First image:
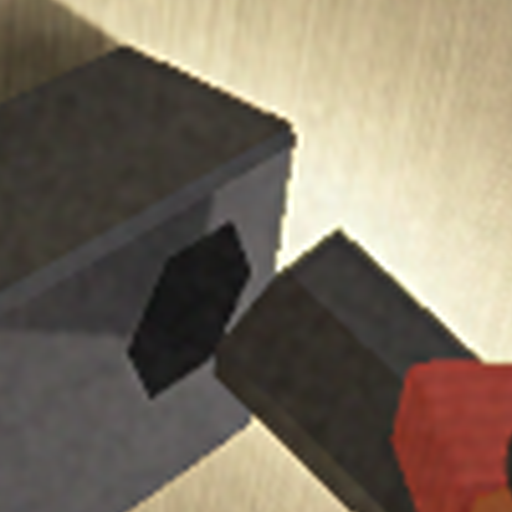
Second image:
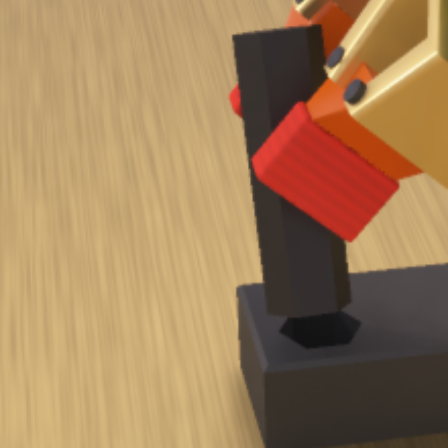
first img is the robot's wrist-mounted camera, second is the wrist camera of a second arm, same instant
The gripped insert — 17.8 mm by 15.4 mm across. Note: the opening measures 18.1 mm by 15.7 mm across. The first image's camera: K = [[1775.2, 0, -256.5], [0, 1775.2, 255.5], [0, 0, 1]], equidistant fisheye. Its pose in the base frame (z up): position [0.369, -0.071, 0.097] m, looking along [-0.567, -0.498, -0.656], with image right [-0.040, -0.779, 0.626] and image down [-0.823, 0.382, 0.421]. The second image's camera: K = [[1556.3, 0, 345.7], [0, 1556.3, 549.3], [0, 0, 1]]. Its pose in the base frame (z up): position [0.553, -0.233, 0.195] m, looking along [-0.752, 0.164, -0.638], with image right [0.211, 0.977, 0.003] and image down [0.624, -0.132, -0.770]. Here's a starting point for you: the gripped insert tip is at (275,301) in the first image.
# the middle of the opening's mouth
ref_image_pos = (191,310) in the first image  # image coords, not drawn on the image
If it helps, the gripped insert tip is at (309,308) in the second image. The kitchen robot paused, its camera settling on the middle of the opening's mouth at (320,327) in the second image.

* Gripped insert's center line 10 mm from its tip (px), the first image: (356,379)
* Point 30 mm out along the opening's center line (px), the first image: (466,471)
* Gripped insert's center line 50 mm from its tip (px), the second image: (280,56)
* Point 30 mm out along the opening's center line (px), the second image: (319,197)
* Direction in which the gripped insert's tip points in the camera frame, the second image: [0.11, 0.93, 0.35]
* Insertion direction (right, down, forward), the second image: [0.00, 0.77, 0.64]
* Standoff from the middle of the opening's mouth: 7 mm
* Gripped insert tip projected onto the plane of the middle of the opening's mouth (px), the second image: (310,336)
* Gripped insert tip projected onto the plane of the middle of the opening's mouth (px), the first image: (215,268)
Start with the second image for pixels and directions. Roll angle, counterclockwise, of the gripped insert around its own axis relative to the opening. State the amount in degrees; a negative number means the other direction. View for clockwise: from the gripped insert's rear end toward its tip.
0
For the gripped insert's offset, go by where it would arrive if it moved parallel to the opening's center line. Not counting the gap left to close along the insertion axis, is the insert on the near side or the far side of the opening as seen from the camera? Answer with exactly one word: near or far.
near
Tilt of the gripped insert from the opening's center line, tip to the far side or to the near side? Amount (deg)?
Near side, 19 deg
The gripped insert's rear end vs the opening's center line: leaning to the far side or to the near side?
Far side
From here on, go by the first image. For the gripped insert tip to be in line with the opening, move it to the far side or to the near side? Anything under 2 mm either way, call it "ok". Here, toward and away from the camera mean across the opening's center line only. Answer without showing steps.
ok
